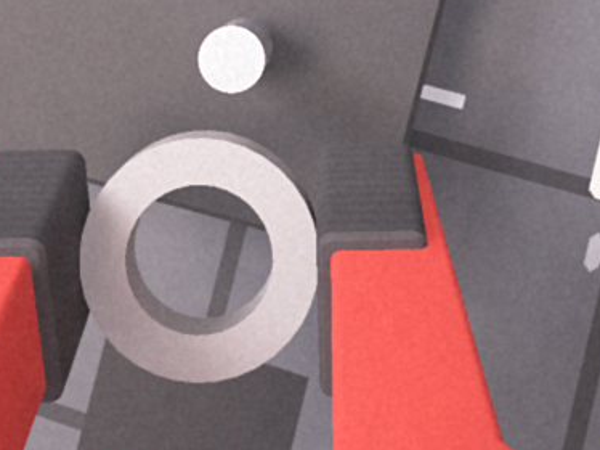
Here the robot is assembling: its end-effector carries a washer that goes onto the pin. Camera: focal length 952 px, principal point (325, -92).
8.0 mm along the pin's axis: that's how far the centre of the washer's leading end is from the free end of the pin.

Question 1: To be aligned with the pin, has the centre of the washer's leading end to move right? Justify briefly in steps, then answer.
Leading end at (205, 245), pin at (231, 59)
Gap along the axis ≈ 8.0 mm
Pushed straight on, it lands at (215, 223)
Its miss has a component of 15.5 px left
Scale that way ≈ 9.19 px/mm
Offset = 15.5 / 9.19 = 1.7 mm
Final answer: Yes

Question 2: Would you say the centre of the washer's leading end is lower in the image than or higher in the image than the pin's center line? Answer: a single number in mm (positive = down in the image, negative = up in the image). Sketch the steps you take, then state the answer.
Leading end at (205, 245), pin at (231, 59)
Gap along the axis ≈ 8.0 mm
Pushed straight on, it lands at (215, 223)
Its miss has a component of 164.0 px down in the image
Scale that way ≈ 9.32 px/mm
Offset = 164.0 / 9.32 = 17.6 mm
Final answer: 17.6

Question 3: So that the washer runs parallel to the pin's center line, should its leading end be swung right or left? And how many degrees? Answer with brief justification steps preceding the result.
Leading end at (205, 245)
10 mm back along its center line: (190, 279)
If it were straight, that would be at (190, 279)
The difference has a component of 0.4 px left
At about 11.18 px/mm, that's 0.4 / 11.18 = 0.0 mm
Its tail end leans asin(0.0 / 10) = 0° that way
Final answer: 0°
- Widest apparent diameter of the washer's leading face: 232 px
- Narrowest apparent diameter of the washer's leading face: 226 px
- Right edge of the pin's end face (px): (264, 59)
